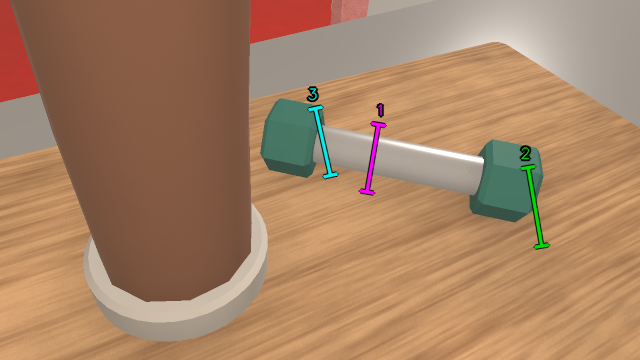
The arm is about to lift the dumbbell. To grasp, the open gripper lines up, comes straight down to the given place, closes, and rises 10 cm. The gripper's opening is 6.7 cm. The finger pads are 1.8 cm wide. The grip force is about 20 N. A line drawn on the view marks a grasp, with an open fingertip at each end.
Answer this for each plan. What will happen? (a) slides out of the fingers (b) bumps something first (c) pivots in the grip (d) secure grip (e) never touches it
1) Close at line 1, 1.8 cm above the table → d
